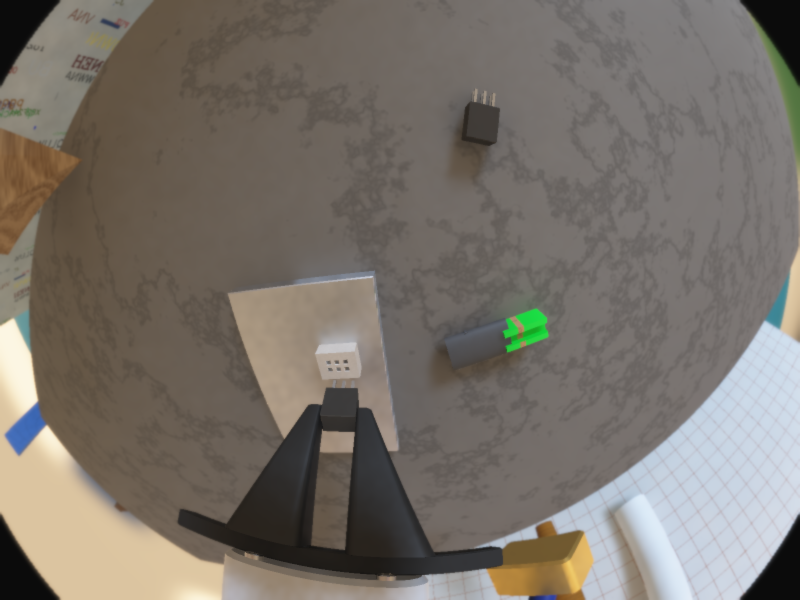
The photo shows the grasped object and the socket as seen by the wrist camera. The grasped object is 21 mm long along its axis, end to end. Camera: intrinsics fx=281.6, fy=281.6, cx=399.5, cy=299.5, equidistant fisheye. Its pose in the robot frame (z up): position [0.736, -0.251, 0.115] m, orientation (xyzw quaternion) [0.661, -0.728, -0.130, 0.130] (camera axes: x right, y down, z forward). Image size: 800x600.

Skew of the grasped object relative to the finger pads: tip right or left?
Left

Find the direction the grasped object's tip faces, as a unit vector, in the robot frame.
[0.02, 0.05, -1.00]

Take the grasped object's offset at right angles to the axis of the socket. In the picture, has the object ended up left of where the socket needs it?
No

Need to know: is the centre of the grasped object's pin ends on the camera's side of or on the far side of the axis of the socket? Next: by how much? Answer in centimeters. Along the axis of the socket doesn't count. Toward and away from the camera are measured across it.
Far side, 0.16 cm

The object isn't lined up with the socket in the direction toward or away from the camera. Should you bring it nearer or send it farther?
Nearer

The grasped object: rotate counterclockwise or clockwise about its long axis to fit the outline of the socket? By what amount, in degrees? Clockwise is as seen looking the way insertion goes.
Counterclockwise, 7.1 degrees

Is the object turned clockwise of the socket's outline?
Yes.

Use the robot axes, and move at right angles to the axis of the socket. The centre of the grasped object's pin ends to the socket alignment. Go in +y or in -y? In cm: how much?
+y, 0.35 cm
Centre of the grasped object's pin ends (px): [344, 385]
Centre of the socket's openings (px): [337, 366]
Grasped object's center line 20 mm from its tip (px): [338, 422]
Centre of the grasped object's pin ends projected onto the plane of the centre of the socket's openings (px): [347, 372]
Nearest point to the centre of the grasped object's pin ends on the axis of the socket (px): [333, 378]
